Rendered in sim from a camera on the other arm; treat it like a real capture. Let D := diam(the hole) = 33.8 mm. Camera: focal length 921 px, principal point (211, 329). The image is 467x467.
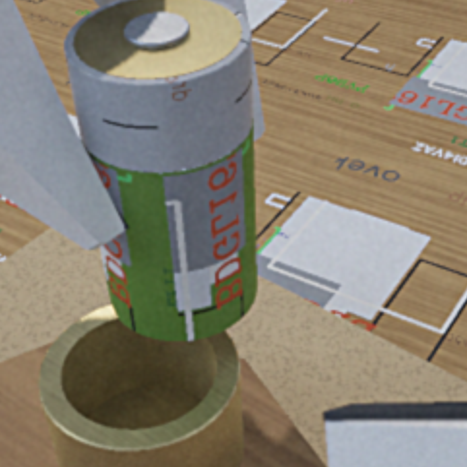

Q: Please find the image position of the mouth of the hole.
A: (138, 368)

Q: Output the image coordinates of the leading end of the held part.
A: (183, 289)

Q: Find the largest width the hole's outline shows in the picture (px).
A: 157

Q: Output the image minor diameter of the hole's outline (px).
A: 114

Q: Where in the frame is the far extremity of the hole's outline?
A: (133, 314)

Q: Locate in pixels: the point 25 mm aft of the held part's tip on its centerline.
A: (174, 199)

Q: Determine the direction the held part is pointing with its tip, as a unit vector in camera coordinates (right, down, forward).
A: [0.05, 0.70, 0.71]

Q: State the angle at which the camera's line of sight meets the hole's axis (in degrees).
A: 43.1

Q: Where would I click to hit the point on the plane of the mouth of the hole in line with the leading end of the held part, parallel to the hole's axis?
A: (185, 313)

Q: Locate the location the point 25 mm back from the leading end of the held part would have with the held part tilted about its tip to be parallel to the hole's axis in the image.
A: (174, 198)

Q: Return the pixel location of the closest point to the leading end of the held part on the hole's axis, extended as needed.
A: (135, 344)

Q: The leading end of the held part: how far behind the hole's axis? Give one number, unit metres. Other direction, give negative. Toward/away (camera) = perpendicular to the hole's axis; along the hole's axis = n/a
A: +0.0153

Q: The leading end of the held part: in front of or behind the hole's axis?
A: behind
